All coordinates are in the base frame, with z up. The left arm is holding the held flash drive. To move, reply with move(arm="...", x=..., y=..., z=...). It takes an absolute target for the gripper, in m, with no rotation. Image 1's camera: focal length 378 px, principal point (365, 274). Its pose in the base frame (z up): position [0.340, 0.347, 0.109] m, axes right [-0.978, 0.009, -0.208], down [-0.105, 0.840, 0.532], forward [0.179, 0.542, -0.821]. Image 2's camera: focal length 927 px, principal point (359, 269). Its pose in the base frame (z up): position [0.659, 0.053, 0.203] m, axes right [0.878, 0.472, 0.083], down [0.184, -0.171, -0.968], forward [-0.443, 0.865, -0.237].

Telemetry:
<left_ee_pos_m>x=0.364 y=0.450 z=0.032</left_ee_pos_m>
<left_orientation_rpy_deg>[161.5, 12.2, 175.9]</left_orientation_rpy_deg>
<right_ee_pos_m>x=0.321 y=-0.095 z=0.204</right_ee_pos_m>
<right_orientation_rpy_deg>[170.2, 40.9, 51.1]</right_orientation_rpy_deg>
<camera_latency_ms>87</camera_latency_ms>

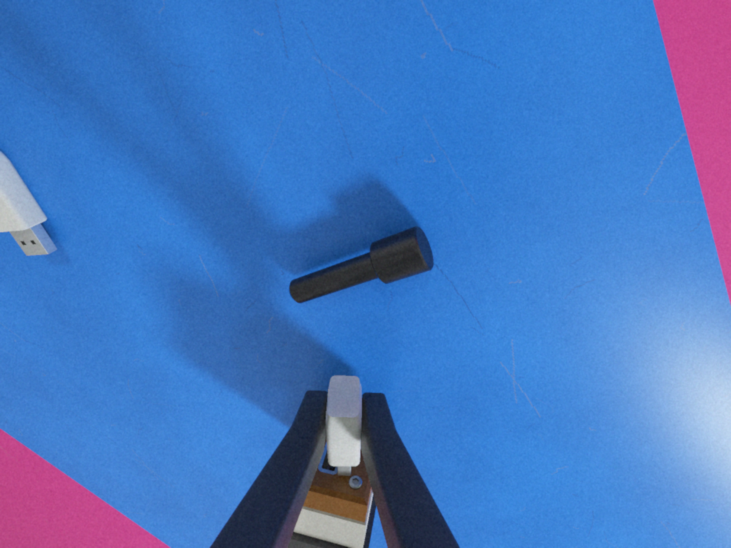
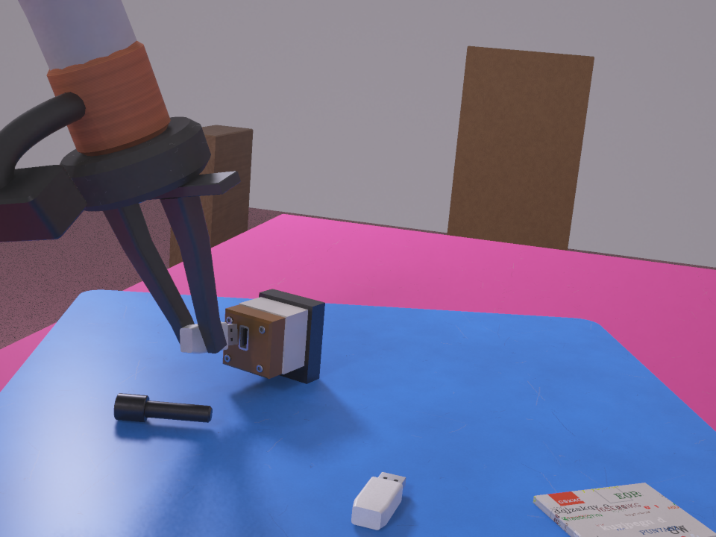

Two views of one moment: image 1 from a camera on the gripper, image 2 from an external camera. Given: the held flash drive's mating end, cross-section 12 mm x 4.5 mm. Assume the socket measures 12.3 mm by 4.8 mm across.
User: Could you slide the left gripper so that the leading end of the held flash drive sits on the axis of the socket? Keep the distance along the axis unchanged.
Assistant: move(arm="left", x=0.369, y=0.450, z=0.030)
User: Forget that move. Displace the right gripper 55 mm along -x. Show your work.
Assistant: Now at x=0.321 y=-0.095 z=0.204
Move by x=-0.055 y=0.000 z=0.000
x: 0.321 - 0.055 = 0.266
y: -0.095 + 0.000 = -0.095
z: 0.204 + 0.000 = 0.204
=> move(arm="right", x=0.266, y=-0.095, z=0.204)
